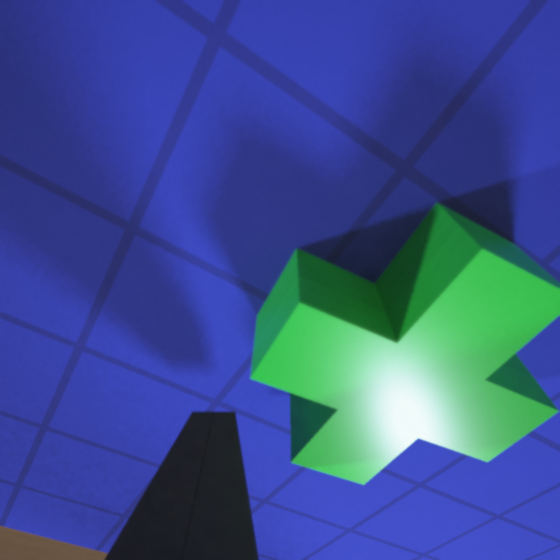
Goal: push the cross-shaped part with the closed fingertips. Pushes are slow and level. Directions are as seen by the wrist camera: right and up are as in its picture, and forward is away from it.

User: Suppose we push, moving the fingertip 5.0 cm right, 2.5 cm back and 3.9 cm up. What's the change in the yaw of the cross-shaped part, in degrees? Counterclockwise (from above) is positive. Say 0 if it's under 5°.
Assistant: -35

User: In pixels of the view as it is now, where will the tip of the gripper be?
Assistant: (406, 307)

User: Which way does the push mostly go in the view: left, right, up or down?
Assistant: right

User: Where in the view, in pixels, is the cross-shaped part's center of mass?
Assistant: (396, 359)

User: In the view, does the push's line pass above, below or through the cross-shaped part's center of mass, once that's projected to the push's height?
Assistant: Above it

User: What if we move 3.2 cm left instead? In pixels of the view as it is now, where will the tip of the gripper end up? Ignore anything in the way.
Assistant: (115, 425)

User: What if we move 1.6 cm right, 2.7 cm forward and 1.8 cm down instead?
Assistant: (271, 444)

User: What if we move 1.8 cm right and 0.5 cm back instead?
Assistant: (275, 432)
